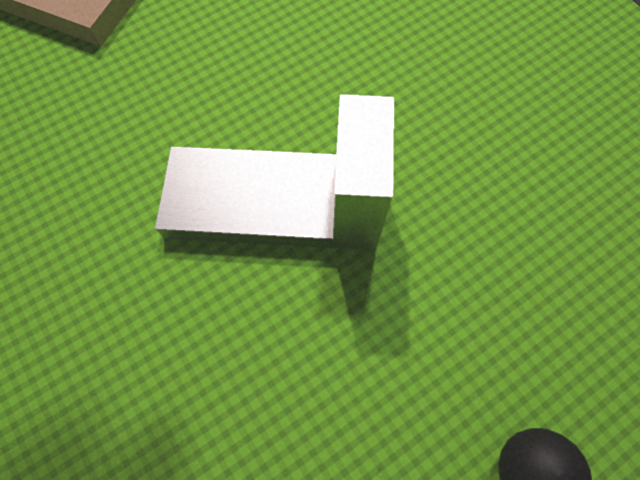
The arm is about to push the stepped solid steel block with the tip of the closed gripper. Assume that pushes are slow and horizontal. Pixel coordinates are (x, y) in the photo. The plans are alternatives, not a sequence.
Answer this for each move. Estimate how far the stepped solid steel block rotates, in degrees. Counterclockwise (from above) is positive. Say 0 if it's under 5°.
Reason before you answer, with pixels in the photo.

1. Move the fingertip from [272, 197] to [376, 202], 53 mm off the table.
Center of mass: [306, 188]
Looking along the push, its line passes 21 mm right of the center of mass.
Pushing on the right turns it counterclockwise.
Answer: 29

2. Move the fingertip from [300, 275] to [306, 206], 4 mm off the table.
Center of mass: [306, 188]
Looking along the push, its line passes 1 mm left of the center of mass.
That leaves almost no lever to turn it.
Answer: 0
